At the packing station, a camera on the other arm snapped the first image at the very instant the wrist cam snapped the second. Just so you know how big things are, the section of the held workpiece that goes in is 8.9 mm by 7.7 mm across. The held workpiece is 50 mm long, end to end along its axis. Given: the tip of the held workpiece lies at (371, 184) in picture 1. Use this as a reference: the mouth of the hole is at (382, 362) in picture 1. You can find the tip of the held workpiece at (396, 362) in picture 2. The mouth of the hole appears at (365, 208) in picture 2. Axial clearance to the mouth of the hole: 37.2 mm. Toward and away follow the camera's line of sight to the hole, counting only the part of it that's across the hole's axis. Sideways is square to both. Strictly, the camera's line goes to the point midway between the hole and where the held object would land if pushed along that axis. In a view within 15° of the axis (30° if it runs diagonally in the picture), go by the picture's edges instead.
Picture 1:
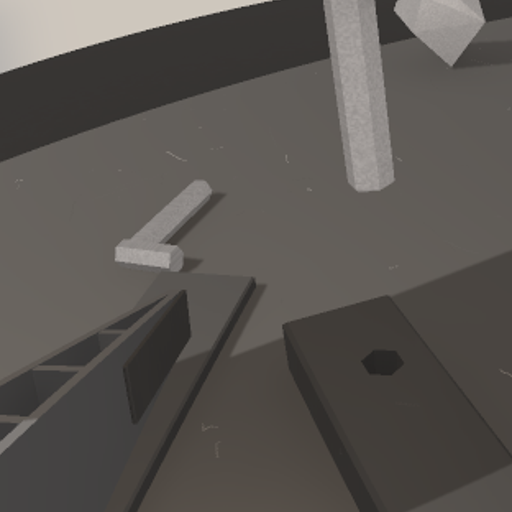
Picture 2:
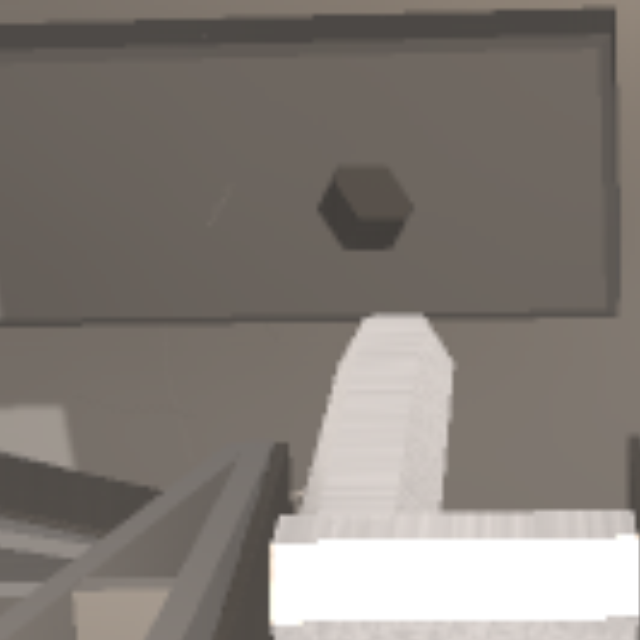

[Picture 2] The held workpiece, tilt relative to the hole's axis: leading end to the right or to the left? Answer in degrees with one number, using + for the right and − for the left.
-3
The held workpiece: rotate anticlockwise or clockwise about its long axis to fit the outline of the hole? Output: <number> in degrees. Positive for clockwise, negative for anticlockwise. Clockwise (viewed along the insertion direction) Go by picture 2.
-1
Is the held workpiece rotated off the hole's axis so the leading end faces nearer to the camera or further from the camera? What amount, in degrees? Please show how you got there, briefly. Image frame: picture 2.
If it were straight, the held workpiece would be seen about 21° from end-on
It's seen about 17° from end-on
Its back end leans 21 - 17 = 4° nearer to the camera, so its leading end points further from the camera
So: Further, 4°
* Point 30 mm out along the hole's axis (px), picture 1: (376, 237)
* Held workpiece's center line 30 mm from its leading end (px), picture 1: (351, 26)
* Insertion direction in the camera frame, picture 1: [0.04, 0.83, 0.56]
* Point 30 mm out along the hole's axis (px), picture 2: (315, 306)
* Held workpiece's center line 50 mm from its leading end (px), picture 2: (351, 618)
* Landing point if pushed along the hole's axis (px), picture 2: (444, 230)
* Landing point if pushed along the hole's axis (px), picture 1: (379, 339)
